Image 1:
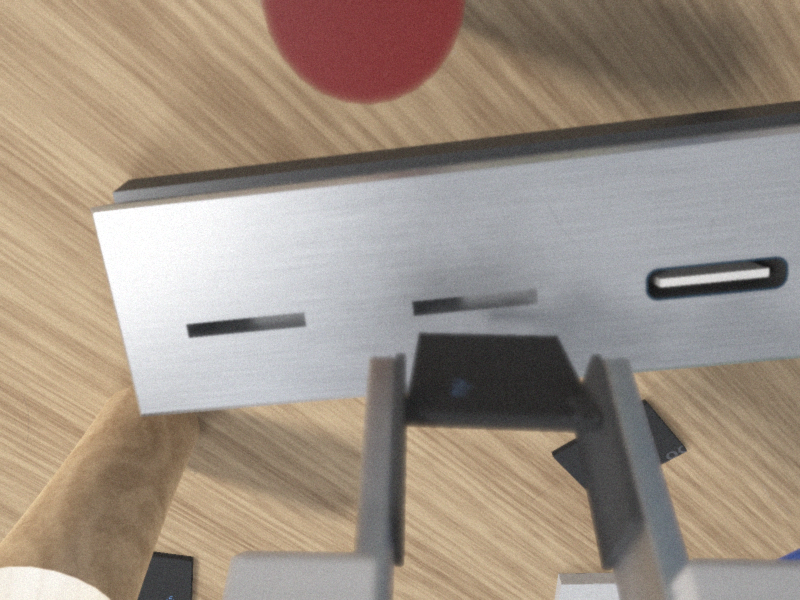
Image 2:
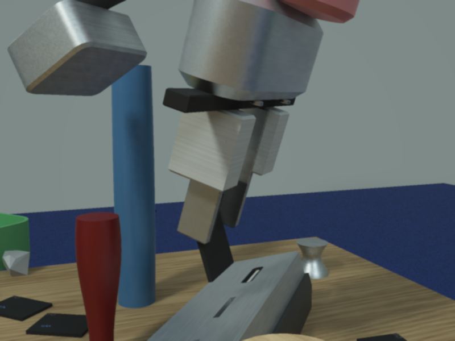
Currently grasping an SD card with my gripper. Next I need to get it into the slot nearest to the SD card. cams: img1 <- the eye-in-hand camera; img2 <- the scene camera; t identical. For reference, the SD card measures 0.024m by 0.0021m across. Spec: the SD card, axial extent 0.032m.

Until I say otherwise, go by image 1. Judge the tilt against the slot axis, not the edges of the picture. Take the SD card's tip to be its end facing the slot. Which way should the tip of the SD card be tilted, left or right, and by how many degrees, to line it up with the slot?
Left, 3 degrees
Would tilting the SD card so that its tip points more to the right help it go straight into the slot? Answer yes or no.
no
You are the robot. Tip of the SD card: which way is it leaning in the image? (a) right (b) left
a
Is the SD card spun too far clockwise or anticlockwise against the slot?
clockwise
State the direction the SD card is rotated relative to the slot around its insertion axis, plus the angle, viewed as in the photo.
clockwise, 6°
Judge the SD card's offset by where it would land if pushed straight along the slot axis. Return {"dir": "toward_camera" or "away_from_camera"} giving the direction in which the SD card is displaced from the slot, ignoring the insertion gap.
{"dir": "away_from_camera"}
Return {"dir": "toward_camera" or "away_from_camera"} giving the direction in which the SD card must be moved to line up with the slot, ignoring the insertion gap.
{"dir": "toward_camera"}
